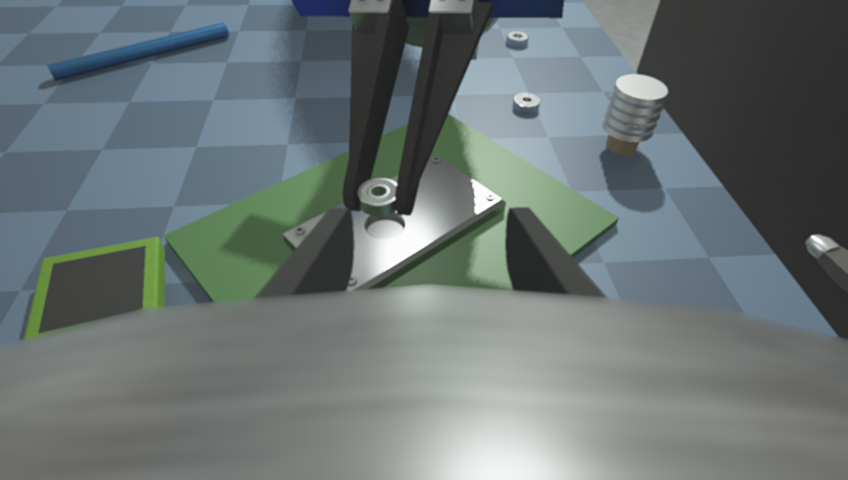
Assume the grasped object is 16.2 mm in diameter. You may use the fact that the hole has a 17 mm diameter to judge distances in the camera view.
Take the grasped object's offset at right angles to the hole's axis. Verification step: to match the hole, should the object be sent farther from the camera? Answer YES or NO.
YES
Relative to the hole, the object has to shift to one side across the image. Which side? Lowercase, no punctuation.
right
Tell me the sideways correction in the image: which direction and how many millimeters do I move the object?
Right, 1.7 mm
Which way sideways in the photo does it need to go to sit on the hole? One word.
right
